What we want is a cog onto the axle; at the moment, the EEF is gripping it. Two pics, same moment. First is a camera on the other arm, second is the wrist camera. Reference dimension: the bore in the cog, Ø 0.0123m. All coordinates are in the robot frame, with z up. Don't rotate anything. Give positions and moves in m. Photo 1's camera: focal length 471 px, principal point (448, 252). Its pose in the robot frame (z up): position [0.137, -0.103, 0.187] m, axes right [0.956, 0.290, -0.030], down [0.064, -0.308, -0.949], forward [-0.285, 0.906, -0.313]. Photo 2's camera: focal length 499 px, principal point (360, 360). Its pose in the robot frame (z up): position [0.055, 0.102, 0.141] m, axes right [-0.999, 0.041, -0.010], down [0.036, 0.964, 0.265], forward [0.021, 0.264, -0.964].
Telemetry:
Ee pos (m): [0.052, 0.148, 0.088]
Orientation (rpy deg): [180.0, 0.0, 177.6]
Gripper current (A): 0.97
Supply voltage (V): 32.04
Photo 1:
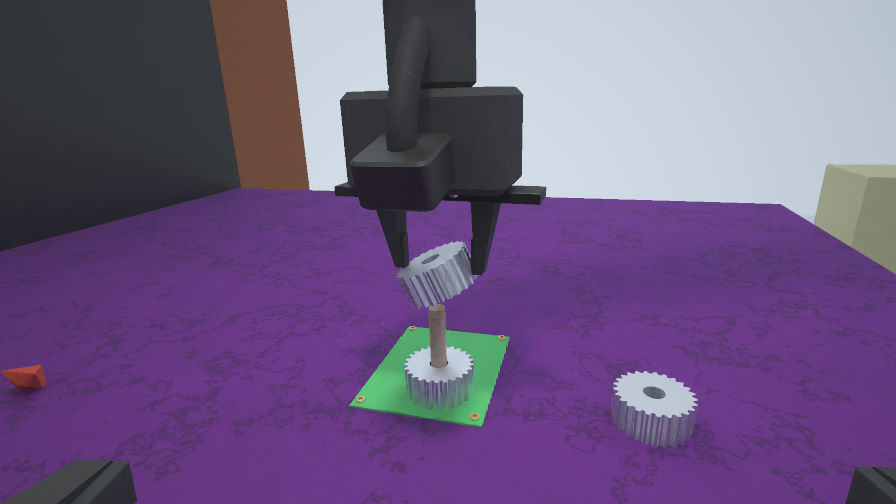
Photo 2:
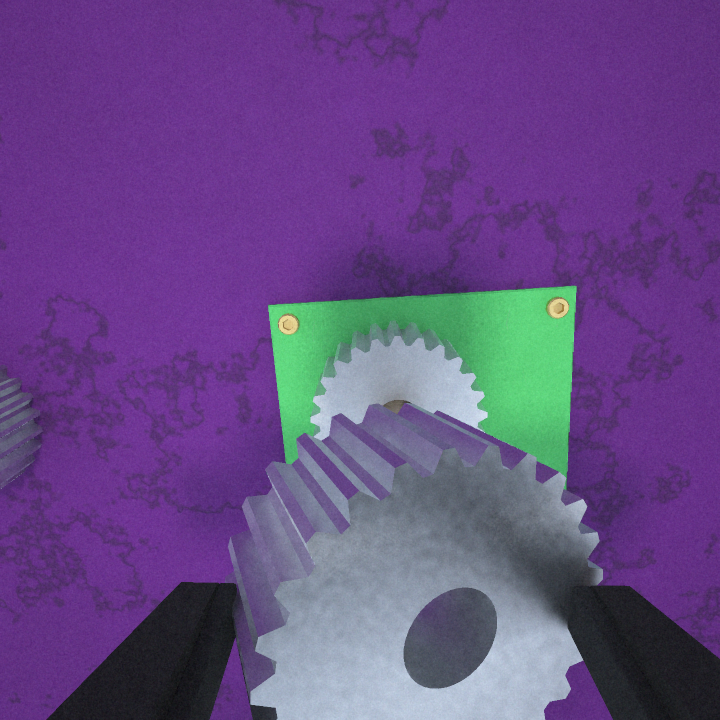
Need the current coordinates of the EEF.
[0.052, 0.148, 0.088]

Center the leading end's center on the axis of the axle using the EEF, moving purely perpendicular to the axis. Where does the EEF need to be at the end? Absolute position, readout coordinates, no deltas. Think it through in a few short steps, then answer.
Now at [0.052, 0.148, 0.088]
Move by [-0.006, 0.002, 0.000]
x: 0.052 - 0.006 = 0.046
y: 0.148 + 0.002 = 0.150
z: 0.088 + 0.000 = 0.088
So: [0.046, 0.150, 0.088]

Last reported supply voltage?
32.04 V
